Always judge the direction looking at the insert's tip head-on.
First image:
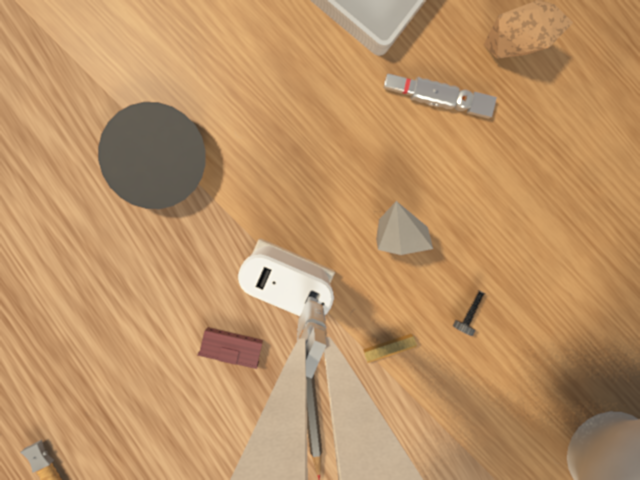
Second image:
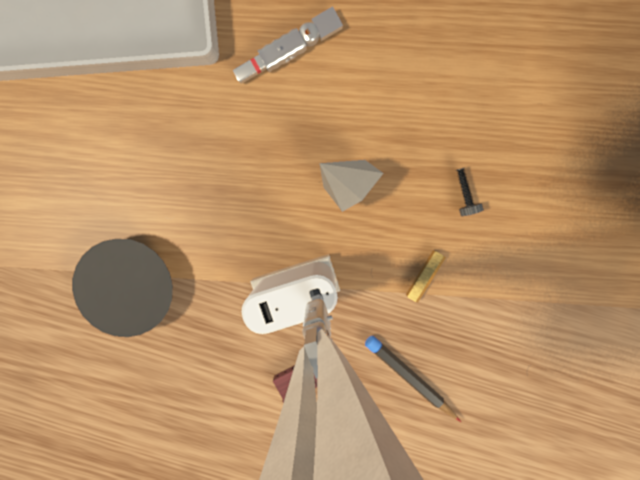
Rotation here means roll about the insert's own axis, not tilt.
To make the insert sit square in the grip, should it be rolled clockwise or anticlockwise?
Clockwise
